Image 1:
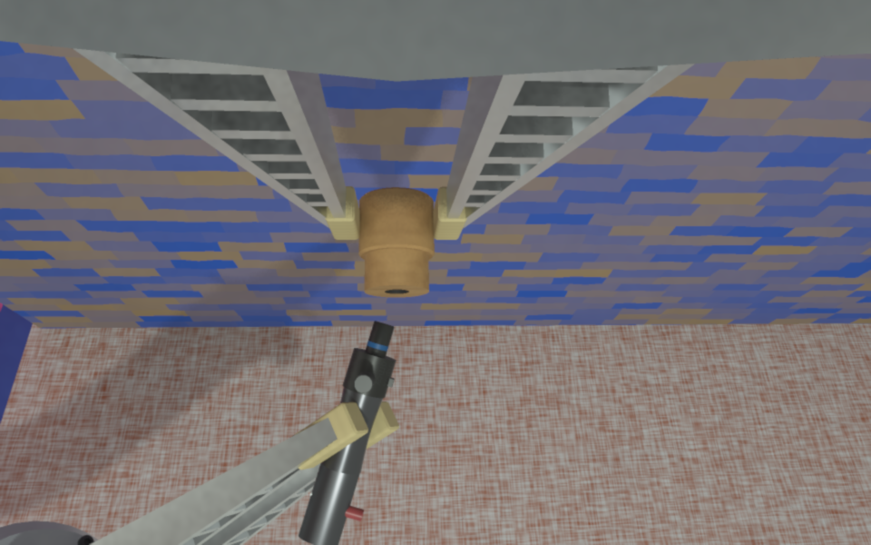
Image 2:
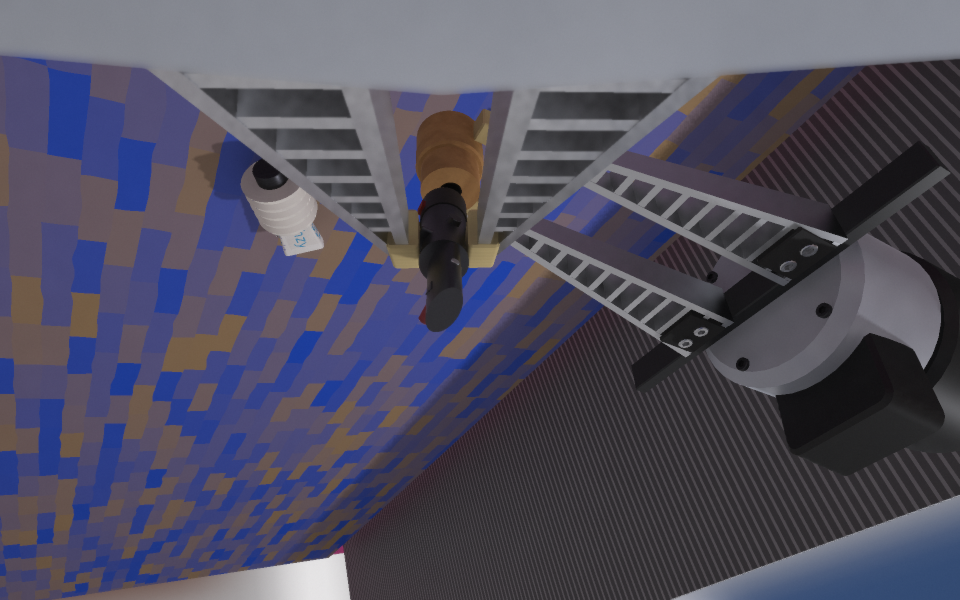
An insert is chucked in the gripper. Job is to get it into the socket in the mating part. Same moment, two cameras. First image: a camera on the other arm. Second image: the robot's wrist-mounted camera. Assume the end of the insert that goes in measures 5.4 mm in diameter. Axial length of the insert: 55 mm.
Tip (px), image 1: [384, 323]
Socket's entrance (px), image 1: [396, 291]
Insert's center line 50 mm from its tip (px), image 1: [324, 521]
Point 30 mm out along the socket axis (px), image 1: [397, 416]
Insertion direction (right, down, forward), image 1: [-0.02, -0.97, 0.22]
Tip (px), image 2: [443, 196]
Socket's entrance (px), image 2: [450, 191]
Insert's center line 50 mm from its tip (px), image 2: [444, 297]
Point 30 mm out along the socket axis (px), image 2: [452, 274]
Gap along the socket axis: 0.7 cm
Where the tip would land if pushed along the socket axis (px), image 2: [443, 178]
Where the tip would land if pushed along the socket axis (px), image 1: [384, 294]

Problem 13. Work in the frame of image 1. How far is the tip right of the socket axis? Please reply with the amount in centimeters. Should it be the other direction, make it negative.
-0.3

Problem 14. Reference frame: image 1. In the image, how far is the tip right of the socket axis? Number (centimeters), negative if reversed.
-0.3

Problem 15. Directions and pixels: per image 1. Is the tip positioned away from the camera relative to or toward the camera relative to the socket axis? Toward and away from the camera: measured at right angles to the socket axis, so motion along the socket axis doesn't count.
Away

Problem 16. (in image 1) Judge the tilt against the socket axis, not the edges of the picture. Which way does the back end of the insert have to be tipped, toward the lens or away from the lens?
Toward the lens

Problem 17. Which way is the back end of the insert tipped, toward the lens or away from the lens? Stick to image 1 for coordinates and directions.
Away from the lens

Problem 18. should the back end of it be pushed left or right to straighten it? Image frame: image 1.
right

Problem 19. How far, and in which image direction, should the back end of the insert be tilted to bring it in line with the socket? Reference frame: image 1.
17° to the right

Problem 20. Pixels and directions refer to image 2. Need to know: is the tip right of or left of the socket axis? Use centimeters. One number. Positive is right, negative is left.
-0.2

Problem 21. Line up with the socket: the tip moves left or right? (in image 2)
Right
